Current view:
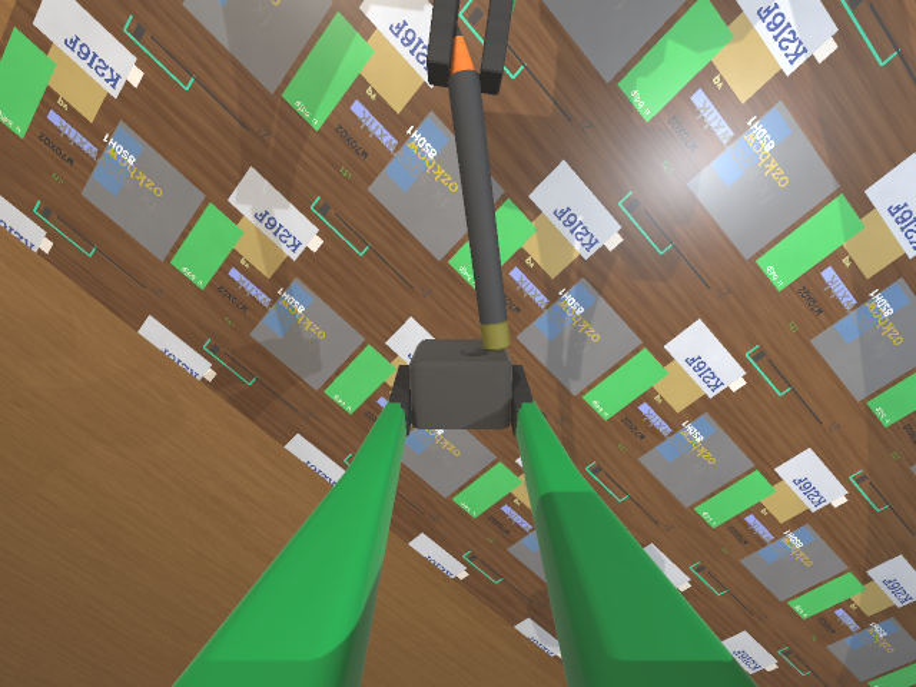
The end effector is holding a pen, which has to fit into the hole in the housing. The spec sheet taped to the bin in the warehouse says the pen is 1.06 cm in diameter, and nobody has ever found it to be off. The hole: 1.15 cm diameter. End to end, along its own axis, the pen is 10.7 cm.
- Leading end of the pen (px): (497, 347)
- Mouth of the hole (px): (474, 352)
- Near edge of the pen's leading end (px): (497, 350)
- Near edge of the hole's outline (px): (473, 356)
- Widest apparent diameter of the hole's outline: 30 px
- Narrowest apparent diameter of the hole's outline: 8 px
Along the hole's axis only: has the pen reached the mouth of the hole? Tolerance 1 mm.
Yes
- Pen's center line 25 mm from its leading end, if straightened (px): (498, 282)
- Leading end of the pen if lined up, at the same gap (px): (474, 350)
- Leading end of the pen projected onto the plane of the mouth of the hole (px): (496, 349)
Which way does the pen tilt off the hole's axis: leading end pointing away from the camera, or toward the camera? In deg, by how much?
1 degree away
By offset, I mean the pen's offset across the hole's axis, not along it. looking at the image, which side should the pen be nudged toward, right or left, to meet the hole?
left
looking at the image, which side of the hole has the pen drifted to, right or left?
right
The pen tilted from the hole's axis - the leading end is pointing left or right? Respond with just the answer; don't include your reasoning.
Right
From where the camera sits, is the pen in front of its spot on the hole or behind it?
behind
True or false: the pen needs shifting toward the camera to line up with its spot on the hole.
True
